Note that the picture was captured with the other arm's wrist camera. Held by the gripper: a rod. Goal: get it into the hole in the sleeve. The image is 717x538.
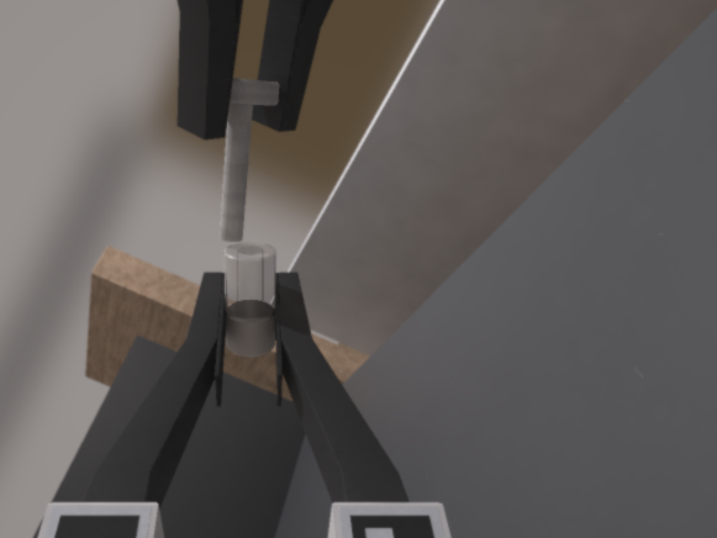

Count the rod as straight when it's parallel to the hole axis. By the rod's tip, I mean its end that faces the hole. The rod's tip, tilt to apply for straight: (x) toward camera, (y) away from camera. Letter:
y

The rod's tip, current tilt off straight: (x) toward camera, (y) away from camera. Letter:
x

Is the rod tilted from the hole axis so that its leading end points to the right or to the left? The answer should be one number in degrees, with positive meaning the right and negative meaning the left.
-4.9

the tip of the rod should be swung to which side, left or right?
right

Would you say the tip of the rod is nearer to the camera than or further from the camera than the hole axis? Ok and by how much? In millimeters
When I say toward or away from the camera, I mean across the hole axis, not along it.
Further, 4 mm

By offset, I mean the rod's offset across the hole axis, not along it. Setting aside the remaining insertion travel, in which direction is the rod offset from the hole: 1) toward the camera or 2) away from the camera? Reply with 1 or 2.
2

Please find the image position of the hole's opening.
(250, 250)

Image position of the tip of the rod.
(231, 239)

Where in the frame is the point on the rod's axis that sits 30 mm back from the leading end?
(240, 101)

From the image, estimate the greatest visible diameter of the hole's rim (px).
26 px

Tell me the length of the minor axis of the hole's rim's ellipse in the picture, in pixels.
9 px

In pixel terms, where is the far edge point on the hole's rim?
(249, 245)

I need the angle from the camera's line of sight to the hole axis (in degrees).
69.9°

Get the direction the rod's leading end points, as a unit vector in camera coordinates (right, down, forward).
[-0.08, 0.96, 0.28]

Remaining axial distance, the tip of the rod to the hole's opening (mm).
1 mm

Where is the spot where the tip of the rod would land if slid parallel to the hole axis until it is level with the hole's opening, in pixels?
(231, 244)

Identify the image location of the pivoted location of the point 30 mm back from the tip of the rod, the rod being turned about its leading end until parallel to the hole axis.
(228, 102)
